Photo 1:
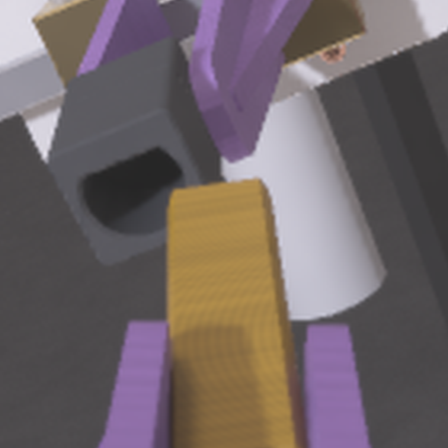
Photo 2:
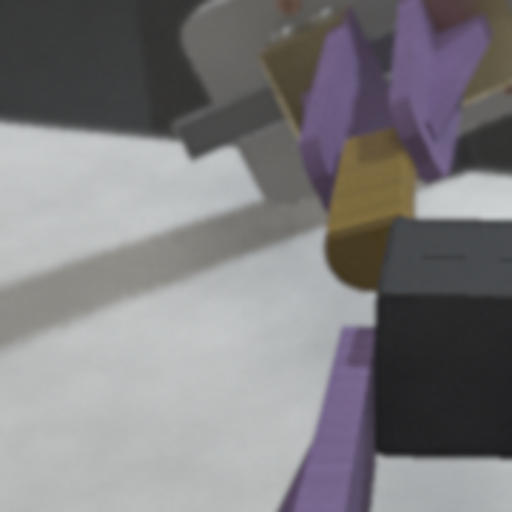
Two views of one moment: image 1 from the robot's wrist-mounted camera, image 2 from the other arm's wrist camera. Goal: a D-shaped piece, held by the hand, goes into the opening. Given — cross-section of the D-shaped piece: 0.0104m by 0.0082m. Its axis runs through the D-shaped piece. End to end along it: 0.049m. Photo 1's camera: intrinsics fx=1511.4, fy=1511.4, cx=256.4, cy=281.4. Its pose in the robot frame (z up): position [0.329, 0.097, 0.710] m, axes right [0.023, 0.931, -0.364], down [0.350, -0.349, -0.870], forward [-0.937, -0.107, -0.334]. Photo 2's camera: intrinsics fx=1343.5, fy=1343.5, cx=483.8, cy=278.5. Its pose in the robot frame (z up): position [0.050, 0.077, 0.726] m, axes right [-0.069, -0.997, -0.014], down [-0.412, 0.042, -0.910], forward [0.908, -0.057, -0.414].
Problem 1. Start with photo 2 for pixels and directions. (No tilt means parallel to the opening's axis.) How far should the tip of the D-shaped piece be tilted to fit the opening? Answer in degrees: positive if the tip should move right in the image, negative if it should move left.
-3°
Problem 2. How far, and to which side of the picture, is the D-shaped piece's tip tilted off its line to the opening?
3° to the right
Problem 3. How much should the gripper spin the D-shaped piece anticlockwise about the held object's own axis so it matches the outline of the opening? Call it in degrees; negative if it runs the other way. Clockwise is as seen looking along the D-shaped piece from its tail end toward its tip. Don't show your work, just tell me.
16
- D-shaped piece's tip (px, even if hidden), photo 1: (220, 208)
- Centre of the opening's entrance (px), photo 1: (134, 190)
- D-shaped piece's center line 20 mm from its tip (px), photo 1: (227, 300)
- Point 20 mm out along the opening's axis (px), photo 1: (121, 276)
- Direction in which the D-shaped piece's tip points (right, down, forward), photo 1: [-0.05, -0.45, 0.89]
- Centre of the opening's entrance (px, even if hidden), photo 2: (464, 288)
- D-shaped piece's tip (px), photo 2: (370, 250)
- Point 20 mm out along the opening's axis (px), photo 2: (465, 233)
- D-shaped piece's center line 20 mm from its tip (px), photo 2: (374, 203)
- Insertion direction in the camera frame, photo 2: [0.01, 0.31, -0.95]
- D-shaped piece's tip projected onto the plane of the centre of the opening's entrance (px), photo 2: (360, 288)
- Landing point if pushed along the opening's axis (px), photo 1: (222, 156)
